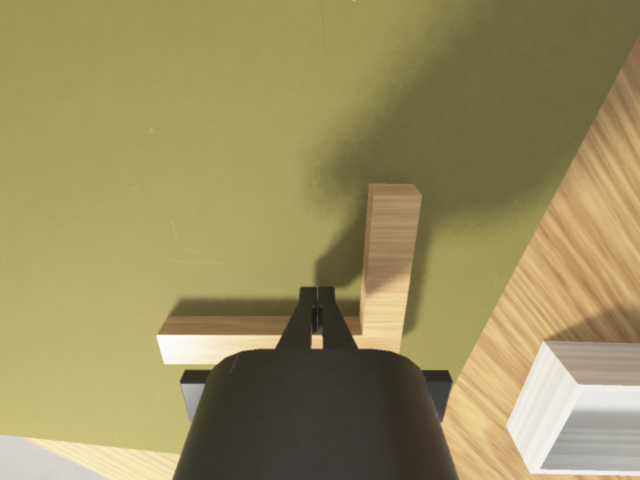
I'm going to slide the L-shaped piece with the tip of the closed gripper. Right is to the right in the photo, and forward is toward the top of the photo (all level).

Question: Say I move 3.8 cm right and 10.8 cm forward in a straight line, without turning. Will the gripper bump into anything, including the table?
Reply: Yes
